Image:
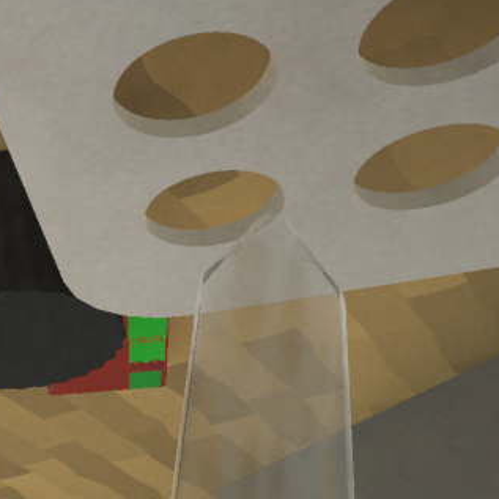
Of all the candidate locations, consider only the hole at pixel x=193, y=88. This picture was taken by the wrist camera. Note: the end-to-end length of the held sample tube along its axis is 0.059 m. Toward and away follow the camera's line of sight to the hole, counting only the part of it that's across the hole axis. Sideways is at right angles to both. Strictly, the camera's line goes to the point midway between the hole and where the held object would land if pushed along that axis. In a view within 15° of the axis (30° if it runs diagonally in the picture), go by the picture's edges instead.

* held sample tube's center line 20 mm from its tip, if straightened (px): x=363, y=481
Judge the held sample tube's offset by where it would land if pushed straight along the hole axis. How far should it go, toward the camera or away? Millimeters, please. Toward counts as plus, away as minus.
+8 mm
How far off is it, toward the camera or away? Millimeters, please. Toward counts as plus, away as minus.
-8 mm
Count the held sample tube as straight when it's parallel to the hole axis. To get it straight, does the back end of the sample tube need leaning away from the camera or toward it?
Away from the camera
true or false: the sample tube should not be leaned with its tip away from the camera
true
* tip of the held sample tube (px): x=272, y=225
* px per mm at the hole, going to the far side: 7.7
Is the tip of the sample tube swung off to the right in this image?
Yes.
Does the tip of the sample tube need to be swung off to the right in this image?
No.
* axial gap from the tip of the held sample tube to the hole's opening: 9 mm
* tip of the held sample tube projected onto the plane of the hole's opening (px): x=240, y=135
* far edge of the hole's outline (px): x=209, y=132
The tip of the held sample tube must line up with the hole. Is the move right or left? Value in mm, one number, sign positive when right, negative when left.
-2
